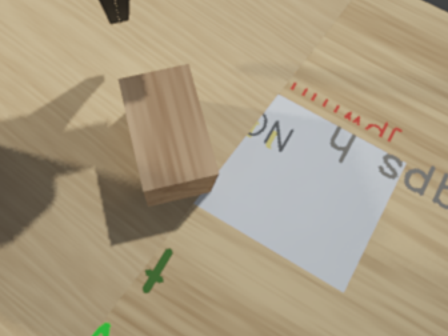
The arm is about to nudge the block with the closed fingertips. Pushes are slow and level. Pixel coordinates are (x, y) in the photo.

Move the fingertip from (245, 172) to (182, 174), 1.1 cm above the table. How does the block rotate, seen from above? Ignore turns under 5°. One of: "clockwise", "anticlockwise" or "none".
clockwise
